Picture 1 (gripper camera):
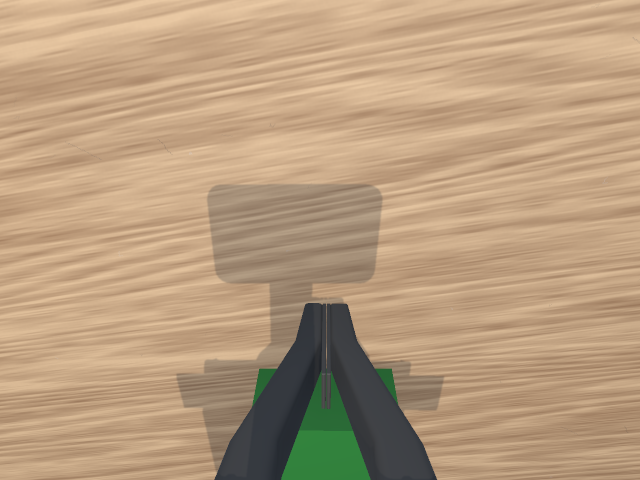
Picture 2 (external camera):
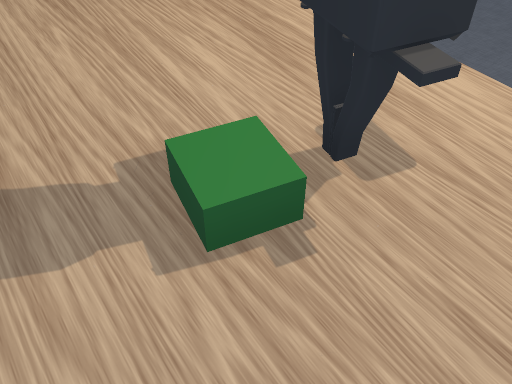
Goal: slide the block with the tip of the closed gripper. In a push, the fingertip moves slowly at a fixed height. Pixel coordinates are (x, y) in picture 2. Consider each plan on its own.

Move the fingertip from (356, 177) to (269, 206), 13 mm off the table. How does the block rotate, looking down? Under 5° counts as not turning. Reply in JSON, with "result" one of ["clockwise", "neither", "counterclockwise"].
{"result": "clockwise"}

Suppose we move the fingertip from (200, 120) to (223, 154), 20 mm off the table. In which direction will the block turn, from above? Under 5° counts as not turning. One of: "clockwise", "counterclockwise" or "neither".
neither

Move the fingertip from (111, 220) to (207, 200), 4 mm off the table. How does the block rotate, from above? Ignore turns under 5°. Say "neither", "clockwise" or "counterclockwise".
neither

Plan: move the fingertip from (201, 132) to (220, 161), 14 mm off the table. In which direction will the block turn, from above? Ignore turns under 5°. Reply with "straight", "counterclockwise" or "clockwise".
straight

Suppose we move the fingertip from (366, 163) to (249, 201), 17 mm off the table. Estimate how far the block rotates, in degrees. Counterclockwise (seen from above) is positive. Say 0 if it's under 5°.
-34

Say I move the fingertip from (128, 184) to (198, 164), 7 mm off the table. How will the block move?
It slides, and turns clockwise by about 25° (seen from above).

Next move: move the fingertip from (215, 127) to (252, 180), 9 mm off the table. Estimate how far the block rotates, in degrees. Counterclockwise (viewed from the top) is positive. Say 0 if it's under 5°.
-18
